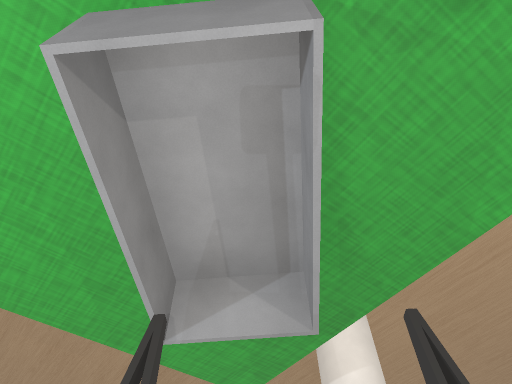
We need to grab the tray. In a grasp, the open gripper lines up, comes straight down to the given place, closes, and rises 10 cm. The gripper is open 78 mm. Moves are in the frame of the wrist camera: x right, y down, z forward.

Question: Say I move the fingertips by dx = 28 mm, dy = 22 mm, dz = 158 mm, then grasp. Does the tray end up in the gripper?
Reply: Yes

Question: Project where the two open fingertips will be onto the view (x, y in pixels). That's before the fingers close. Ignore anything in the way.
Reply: (253, 277) and (360, 275)

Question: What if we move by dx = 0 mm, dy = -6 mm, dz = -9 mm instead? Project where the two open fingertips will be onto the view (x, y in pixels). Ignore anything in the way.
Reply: (159, 305) and (415, 300)

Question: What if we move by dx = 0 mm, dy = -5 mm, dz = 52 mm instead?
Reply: (192, 271) and (361, 267)
